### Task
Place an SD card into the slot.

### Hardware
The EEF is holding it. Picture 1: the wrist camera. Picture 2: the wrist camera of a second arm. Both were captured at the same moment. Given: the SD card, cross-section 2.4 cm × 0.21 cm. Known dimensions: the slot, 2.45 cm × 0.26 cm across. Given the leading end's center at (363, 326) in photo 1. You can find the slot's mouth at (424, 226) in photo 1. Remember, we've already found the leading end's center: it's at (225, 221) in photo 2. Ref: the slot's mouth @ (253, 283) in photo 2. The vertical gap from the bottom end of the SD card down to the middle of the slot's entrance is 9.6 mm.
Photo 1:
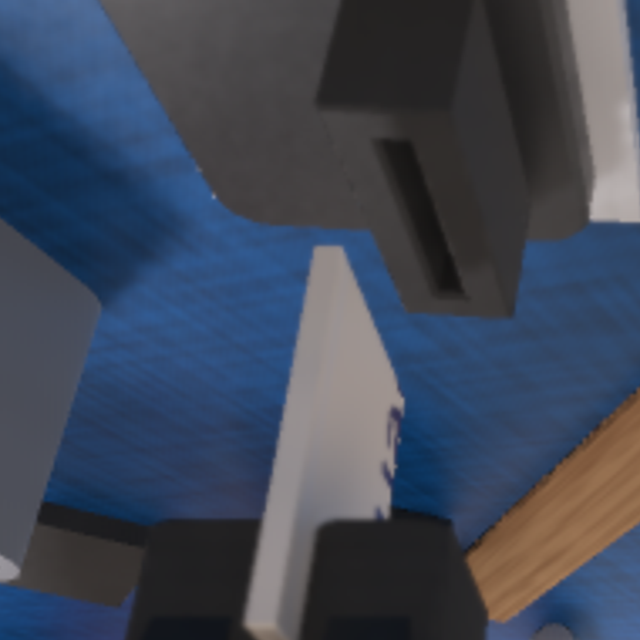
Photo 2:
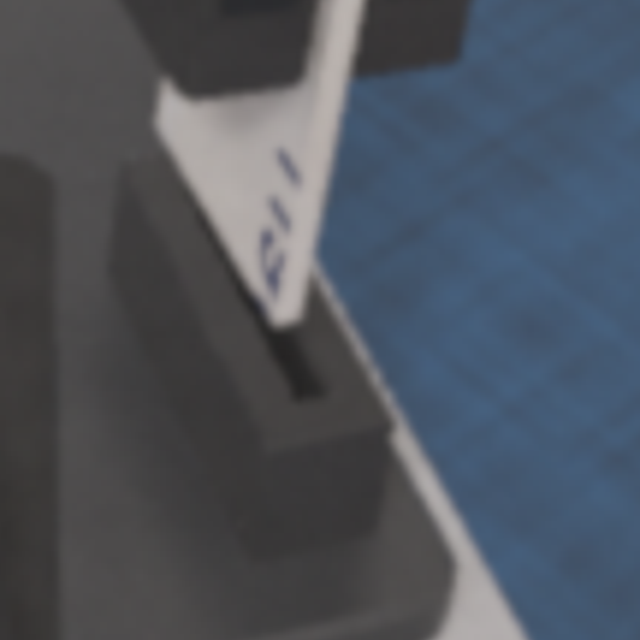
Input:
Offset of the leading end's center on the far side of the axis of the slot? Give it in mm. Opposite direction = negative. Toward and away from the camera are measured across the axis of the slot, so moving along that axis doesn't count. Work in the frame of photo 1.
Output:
3
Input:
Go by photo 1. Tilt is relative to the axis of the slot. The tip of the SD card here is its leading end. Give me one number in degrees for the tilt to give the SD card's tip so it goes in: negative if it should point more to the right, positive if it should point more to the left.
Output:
-3°
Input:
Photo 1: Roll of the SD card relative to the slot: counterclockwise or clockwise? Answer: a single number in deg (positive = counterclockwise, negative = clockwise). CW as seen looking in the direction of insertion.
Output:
0
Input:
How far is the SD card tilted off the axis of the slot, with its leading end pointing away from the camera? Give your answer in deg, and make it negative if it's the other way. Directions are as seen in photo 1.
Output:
5
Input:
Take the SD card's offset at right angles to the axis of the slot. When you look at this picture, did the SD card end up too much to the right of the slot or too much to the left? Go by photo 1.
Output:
left
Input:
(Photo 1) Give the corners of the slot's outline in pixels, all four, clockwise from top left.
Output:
(378, 142), (409, 144), (463, 297), (437, 296)
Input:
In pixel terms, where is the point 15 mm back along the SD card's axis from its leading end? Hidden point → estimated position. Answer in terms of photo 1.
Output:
(339, 481)
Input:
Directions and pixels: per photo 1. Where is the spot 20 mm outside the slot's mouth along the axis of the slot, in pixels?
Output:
(383, 431)
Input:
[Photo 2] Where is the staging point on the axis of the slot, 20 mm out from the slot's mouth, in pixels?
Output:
(279, 102)
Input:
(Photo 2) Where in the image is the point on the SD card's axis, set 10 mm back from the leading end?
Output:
(243, 121)
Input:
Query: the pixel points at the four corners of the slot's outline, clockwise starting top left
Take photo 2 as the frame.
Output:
(183, 182), (212, 176), (327, 391), (297, 398)
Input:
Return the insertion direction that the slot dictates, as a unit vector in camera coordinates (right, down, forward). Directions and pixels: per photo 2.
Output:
[-0.05, 0.77, 0.64]
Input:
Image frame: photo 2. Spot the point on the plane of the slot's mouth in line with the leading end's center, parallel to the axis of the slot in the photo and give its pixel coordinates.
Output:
(213, 306)
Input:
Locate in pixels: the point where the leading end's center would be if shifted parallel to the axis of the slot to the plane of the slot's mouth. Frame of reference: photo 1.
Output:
(384, 232)
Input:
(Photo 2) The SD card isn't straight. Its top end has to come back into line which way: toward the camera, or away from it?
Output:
toward
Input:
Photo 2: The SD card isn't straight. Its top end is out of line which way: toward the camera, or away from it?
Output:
away
